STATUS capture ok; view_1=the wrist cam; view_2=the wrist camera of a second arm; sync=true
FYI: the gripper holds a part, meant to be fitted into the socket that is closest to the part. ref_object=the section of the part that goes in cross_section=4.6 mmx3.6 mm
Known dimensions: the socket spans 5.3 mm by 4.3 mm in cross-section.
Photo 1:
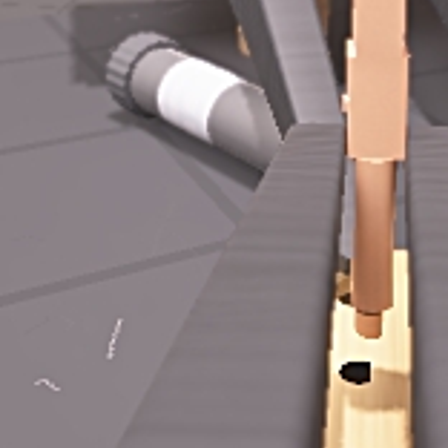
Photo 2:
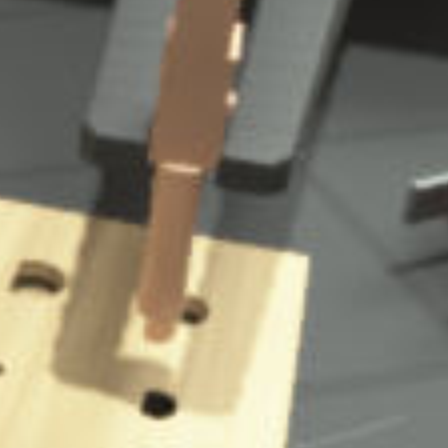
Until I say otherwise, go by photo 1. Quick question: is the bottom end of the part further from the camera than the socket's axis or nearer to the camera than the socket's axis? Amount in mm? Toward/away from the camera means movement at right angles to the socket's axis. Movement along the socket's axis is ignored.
3 mm nearer
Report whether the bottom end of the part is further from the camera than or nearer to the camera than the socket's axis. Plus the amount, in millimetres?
3 mm nearer
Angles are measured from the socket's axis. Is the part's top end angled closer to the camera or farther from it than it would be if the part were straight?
It's angled farther from the camera.
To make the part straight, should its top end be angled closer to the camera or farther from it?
It should be angled closer to the camera.
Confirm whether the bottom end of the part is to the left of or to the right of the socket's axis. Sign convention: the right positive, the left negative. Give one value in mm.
2
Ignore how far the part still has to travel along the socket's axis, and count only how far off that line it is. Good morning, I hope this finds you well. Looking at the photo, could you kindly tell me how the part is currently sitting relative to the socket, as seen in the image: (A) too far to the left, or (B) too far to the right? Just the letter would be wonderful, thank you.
B
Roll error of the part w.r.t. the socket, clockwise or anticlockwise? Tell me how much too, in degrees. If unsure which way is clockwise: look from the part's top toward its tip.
Can't tell exactly from this view: somewhere between 12 degrees clockwise and 19 degrees anticlockwise. I'd look again from closer, or from another side.
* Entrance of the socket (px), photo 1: (358, 371)
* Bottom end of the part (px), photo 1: (371, 330)
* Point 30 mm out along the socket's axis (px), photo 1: (362, 164)
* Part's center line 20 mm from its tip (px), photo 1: (374, 185)
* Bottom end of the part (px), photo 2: (155, 332)
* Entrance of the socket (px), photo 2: (156, 404)
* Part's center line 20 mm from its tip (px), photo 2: (178, 188)
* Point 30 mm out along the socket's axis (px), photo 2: (193, 187)
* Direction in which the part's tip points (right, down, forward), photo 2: [-0.01, 0.78, 0.62]
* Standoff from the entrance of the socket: 8 mm
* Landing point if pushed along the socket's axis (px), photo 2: (147, 386)
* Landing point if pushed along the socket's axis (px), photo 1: (370, 385)
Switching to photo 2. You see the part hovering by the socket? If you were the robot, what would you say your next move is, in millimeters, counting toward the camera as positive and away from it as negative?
+3 mm
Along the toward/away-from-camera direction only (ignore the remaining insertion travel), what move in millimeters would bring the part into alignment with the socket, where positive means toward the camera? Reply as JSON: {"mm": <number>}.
{"mm": 3}
